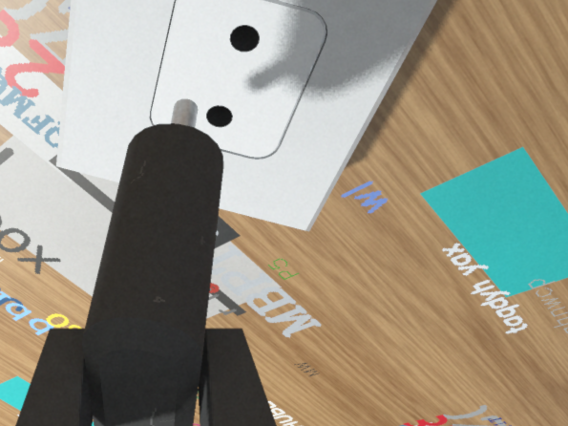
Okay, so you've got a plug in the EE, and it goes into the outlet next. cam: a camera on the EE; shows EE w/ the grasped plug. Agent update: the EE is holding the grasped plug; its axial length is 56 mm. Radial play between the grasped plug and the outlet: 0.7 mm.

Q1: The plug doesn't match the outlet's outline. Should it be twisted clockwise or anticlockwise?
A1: clockwise

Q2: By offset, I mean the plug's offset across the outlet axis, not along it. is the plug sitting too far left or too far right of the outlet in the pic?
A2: too far left

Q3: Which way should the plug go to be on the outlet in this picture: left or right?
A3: right

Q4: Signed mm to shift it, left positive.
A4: -7 mm

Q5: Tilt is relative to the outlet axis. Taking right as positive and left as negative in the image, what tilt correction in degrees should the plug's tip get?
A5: 2°

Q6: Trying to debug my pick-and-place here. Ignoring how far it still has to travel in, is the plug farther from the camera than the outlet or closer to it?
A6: Farther

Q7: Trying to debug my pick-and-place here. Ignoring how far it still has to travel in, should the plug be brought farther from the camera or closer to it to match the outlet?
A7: Closer

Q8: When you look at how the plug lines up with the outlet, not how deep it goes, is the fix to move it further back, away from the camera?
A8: No

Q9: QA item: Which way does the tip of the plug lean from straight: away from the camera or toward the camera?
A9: The tip leans 2° toward the camera.

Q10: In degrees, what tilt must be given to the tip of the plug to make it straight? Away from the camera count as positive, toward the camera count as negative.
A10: +2°
